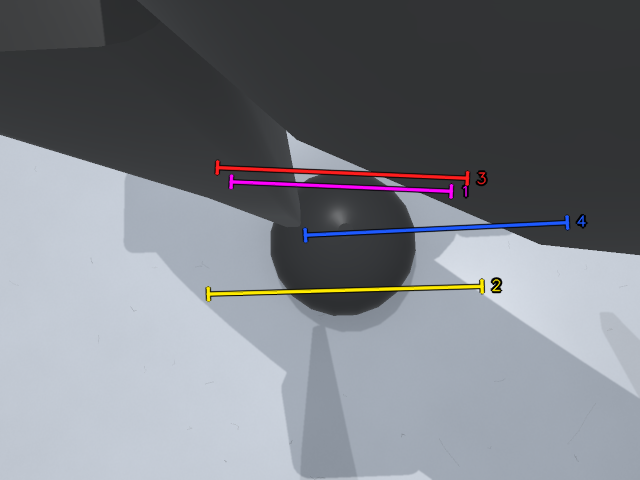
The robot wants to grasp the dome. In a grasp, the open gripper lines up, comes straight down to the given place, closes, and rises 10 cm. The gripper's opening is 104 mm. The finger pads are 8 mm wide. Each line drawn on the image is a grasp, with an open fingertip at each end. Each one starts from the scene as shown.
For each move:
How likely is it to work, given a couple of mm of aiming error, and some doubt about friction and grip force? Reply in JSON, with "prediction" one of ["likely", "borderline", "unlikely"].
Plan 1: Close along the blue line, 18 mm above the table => {"prediction": "unlikely"}
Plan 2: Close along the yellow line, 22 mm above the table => {"prediction": "unlikely"}
